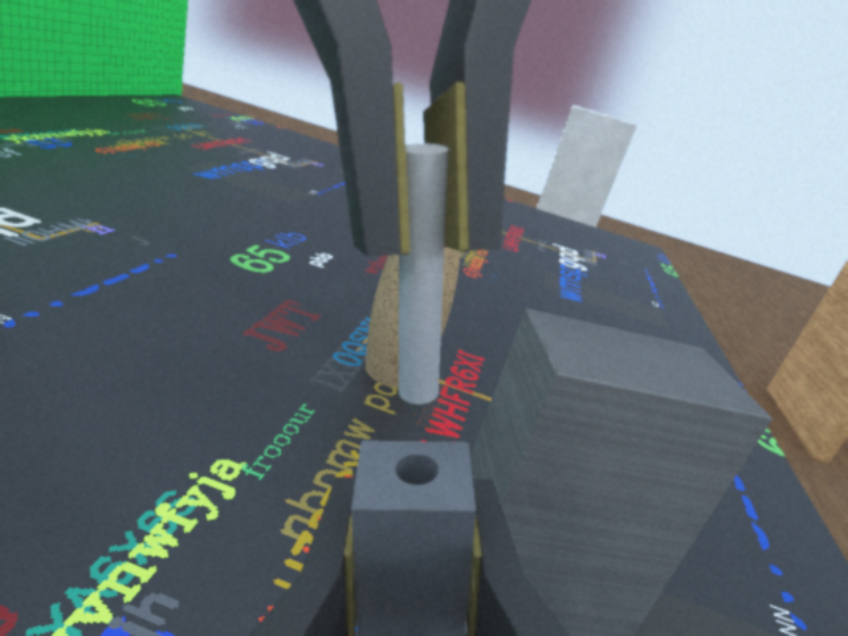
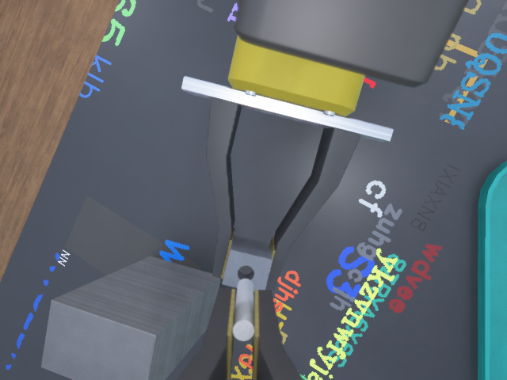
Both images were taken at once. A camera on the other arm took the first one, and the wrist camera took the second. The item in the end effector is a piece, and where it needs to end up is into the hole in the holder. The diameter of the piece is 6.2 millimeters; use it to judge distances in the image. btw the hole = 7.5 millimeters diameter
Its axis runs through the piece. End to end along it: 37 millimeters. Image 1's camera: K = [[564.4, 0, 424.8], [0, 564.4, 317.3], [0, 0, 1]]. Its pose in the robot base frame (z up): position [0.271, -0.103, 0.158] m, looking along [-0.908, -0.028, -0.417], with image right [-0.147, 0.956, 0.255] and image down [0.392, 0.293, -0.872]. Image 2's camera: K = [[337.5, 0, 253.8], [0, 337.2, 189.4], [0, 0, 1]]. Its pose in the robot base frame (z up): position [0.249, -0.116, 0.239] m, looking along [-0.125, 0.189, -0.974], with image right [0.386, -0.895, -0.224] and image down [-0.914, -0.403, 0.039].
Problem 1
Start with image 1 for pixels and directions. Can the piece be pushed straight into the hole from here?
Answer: Yes. It's lined up and straight, so push it straight in.
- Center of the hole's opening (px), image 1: (416, 469)
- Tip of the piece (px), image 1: (418, 392)
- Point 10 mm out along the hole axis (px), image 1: (417, 422)
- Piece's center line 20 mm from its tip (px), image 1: (421, 275)
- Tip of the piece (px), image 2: (245, 286)
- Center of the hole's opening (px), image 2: (245, 273)
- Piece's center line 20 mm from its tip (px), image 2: (244, 306)
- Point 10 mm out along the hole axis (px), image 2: (245, 281)
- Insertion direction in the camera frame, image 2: [-0.01, -0.06, 1.00]
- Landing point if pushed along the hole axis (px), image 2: (245, 273)
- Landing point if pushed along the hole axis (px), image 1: (416, 469)
